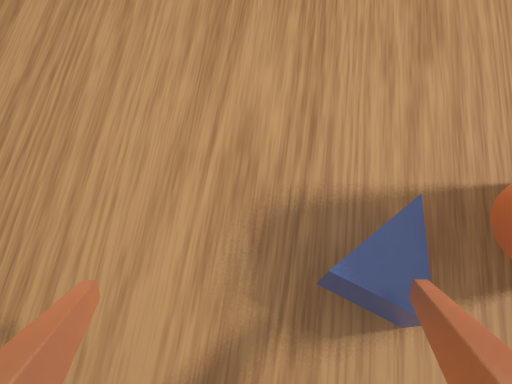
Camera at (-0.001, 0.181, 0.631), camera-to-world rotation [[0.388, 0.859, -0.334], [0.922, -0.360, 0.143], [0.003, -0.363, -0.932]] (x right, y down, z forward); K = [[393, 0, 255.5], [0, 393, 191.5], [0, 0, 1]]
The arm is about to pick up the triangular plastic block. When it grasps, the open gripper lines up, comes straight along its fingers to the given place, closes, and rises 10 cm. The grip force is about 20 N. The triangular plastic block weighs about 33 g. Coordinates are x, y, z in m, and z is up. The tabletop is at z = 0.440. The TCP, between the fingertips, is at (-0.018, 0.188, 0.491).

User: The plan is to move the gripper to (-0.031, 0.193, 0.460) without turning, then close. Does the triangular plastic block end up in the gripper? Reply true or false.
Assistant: false

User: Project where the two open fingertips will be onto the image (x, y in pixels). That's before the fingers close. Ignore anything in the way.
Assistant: (128, 266) and (380, 266)

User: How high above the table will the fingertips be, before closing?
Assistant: 0.020 m

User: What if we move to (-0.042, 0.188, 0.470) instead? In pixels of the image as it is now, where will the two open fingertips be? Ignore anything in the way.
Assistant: (102, 242) and (363, 242)

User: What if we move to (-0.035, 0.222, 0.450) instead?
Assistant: (191, 239) and (421, 238)
